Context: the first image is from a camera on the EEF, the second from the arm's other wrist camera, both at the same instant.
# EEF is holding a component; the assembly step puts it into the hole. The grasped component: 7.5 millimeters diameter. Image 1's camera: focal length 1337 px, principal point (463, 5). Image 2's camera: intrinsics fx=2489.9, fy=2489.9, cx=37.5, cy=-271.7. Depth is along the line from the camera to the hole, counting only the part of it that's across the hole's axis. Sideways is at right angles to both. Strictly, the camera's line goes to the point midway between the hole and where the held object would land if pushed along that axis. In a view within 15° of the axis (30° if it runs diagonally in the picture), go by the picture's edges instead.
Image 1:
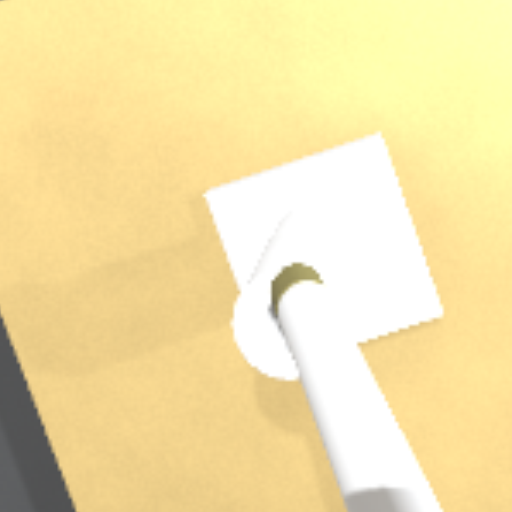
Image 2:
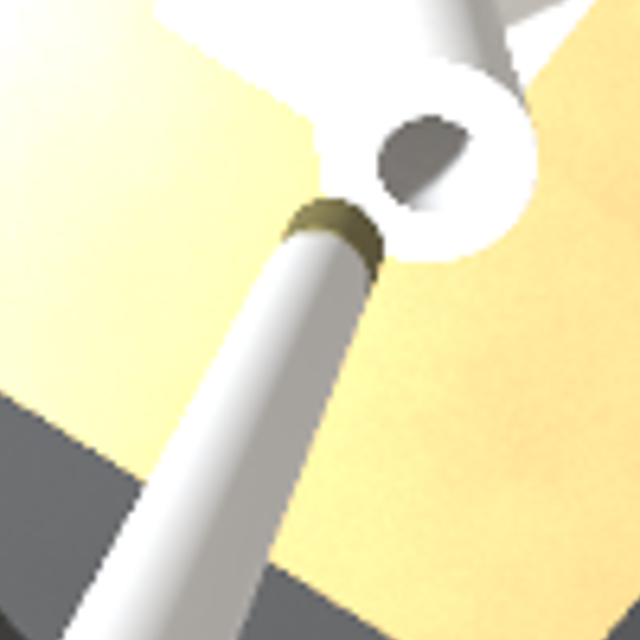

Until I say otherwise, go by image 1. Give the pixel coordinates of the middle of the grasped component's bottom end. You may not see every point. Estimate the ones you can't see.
(296, 287)
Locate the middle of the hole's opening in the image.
(289, 324)
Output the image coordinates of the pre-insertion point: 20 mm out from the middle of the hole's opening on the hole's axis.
(269, 377)
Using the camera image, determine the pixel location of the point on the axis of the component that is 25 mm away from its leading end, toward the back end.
(321, 344)
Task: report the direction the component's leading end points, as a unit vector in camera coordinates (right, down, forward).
[-0.24, -0.07, 0.97]
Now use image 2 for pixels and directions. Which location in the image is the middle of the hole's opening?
(429, 164)
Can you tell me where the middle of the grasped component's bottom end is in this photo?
(336, 242)
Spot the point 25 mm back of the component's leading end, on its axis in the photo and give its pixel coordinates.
(286, 349)
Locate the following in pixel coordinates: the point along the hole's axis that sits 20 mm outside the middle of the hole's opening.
(452, 287)
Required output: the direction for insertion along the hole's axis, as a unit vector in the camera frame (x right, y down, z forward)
[0.07, -0.26, 0.96]
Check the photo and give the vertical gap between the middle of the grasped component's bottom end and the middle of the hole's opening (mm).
7
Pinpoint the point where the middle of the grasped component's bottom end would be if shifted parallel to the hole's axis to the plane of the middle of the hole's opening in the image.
(332, 200)
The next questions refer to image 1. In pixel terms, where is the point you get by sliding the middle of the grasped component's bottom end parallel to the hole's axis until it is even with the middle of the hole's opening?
(302, 272)
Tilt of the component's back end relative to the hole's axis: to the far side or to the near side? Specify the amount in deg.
7 degrees to the near side
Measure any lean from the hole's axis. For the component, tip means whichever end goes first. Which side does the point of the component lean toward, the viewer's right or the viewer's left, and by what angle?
The viewer's left, 12°
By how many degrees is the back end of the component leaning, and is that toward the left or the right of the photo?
12°, toward the right.
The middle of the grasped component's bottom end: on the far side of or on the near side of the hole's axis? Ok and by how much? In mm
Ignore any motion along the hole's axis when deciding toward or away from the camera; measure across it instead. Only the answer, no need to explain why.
8 mm to the near side
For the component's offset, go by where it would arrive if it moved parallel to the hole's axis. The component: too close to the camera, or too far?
Too close
